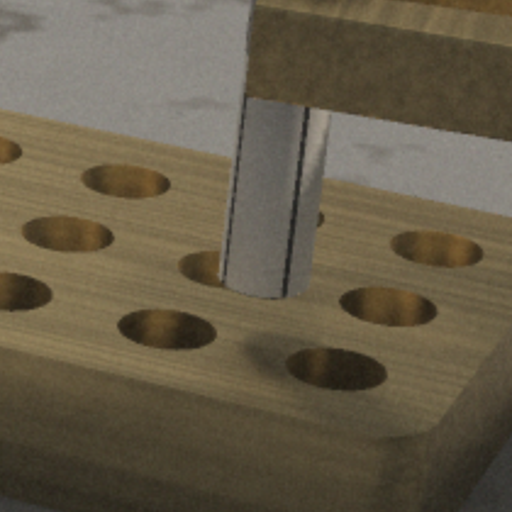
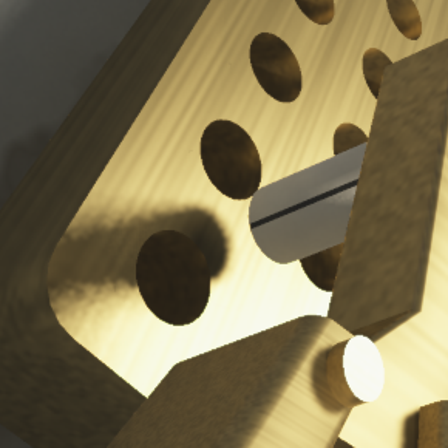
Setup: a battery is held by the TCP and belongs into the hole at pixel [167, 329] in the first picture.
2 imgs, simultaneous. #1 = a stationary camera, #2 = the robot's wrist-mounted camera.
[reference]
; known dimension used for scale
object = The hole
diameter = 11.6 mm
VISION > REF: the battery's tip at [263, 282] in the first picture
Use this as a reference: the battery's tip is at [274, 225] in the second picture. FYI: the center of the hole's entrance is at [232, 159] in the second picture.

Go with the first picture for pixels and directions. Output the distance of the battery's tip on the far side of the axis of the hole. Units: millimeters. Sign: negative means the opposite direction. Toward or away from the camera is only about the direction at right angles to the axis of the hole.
3.8

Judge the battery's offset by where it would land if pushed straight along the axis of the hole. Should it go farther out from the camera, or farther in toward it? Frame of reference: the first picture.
Farther in toward the camera, 3.8 mm.

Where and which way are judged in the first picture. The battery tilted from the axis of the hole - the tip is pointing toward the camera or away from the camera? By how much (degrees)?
0 degrees
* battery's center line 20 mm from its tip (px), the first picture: [283, 121]
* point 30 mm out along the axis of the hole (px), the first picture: [193, 86]
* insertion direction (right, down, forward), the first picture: [-0.04, 0.90, 0.44]
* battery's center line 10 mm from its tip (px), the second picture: [336, 200]
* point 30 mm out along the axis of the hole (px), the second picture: [412, 79]
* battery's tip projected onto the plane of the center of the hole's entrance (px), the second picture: [241, 238]
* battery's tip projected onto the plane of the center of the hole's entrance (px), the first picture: [258, 326]
